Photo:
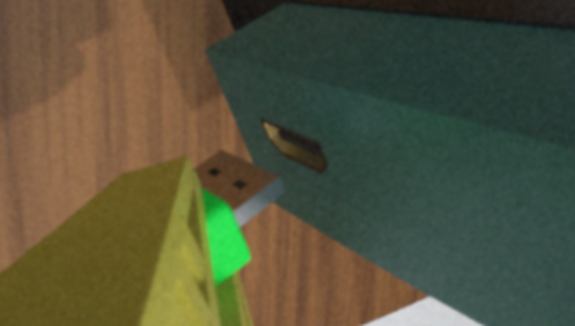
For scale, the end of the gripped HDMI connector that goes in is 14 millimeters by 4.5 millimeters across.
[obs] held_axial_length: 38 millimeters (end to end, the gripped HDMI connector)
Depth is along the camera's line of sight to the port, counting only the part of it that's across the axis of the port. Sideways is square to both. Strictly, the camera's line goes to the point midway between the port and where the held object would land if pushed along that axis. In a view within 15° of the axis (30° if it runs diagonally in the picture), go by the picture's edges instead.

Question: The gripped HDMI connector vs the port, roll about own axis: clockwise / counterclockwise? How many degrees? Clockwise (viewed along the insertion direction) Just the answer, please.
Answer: Clockwise, 3 degrees
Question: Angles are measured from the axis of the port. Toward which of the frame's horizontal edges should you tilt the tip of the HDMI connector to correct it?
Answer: Toward the bottom edge
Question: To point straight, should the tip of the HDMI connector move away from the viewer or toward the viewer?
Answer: toward
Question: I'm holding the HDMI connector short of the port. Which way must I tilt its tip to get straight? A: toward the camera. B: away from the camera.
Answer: A
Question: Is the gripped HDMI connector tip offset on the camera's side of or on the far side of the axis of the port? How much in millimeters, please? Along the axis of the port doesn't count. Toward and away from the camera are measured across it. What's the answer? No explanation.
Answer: Camera's side, 0.1 mm
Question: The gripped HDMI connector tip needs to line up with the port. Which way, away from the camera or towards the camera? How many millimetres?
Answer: Away, 0.1 mm
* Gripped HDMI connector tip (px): (254, 173)
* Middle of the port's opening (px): (294, 147)
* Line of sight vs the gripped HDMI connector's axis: 68 degrees
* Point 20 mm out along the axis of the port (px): (180, 221)
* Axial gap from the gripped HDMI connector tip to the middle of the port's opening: 7.3 mm
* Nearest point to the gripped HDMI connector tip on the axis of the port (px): (254, 174)
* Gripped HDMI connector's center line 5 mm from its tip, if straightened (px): (226, 192)
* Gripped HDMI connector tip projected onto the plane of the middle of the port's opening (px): (294, 146)
